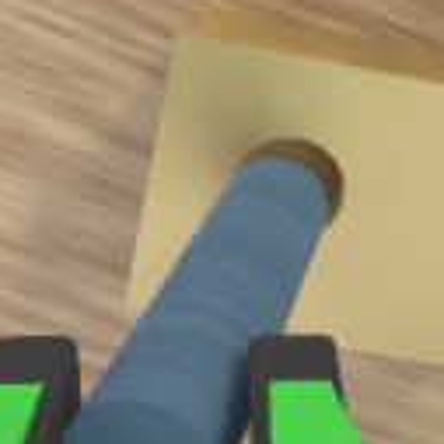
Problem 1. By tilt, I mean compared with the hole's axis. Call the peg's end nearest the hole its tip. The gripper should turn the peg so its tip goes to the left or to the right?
So the tip goes to the left.

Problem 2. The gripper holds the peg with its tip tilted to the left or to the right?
The tip is tilted to the right.

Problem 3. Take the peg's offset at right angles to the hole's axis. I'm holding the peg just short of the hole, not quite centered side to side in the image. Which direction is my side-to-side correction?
Rightward.

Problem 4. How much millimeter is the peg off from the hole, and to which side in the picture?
3 mm to the left
